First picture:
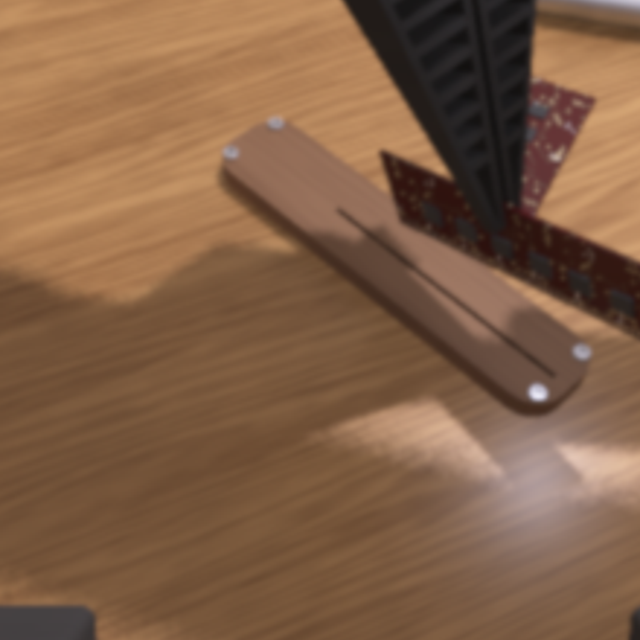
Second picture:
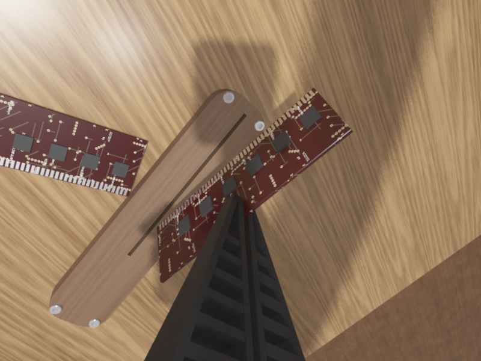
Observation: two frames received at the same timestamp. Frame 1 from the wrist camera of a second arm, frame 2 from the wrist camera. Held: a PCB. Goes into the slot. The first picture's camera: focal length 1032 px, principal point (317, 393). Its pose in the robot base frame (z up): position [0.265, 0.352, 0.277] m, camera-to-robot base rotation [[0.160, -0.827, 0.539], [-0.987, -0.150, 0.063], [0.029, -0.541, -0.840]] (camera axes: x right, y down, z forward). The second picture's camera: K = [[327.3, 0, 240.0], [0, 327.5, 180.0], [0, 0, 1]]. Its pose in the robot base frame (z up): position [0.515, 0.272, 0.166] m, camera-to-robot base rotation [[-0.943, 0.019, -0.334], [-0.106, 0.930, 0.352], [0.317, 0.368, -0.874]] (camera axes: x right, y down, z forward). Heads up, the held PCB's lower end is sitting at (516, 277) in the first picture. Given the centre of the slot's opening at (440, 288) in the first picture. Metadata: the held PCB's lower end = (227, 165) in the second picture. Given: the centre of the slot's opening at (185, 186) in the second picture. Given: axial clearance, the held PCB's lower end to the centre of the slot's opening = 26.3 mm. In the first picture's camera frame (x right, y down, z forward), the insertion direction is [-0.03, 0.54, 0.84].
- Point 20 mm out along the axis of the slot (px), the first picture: (448, 248)
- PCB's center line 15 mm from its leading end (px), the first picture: (508, 243)
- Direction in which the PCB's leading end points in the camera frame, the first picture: [0.28, 0.59, 0.76]
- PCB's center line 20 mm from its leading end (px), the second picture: (238, 195)
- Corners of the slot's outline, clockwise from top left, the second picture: (241, 116), (244, 118), (132, 253), (129, 251)
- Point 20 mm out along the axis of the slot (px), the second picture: (193, 203)
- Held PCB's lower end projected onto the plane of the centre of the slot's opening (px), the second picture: (213, 148)
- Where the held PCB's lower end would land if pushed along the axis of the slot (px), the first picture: (500, 329)

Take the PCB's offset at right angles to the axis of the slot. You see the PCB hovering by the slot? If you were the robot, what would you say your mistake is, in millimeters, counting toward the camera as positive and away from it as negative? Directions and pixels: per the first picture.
+11 mm

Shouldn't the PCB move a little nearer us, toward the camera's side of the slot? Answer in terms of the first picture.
No

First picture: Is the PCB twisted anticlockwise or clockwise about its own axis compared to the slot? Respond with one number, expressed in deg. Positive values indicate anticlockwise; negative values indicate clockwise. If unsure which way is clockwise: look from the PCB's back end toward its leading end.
0

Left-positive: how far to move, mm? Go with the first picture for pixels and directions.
22 mm

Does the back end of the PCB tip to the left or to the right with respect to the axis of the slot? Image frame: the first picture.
Left

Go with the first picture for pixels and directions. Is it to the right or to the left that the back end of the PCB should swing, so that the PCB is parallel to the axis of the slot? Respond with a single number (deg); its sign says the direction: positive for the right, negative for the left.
+19

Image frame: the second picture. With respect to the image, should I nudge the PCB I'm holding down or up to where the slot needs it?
down

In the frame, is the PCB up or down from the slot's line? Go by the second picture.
It's up from the line in the frame.
